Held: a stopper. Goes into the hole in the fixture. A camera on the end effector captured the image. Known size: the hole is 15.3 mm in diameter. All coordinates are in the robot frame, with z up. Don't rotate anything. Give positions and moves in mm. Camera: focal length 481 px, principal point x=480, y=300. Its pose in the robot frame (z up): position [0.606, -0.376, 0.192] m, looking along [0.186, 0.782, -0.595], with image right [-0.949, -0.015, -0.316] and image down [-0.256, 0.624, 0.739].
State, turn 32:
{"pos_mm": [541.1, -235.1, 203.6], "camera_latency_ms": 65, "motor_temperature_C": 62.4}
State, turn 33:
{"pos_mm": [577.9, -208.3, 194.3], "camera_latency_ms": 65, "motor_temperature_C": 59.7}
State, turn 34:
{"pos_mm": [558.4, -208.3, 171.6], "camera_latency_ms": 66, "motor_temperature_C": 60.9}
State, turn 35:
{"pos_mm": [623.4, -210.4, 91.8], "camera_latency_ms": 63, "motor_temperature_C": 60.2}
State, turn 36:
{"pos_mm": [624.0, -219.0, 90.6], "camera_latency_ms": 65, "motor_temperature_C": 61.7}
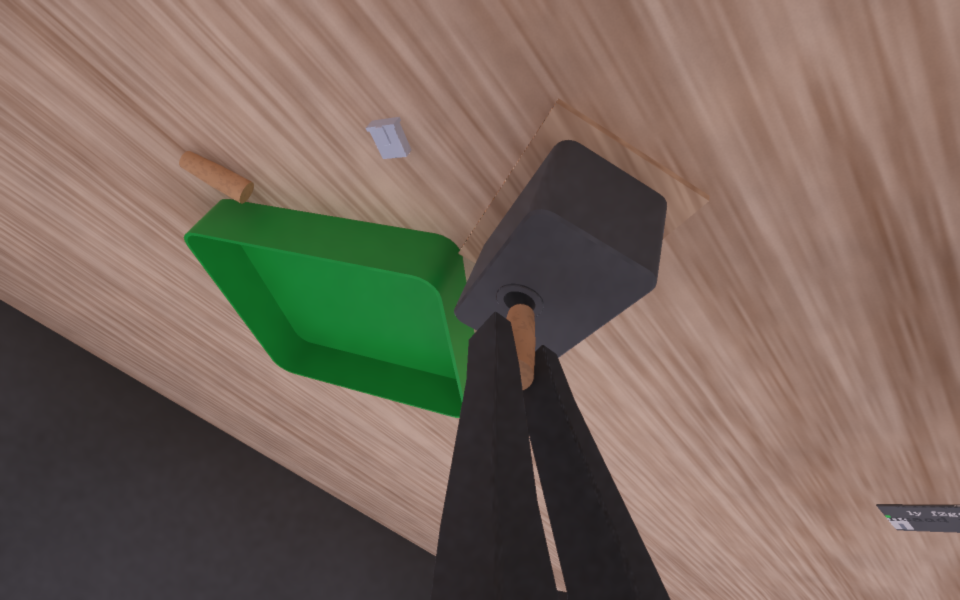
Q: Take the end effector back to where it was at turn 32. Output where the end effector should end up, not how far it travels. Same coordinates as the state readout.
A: [541.1, -235.1, 203.6]
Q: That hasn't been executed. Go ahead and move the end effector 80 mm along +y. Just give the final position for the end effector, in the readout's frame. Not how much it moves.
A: [624.0, -139.0, 90.6]
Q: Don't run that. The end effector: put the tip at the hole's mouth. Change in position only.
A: [3.8, 8.4, -13.4]
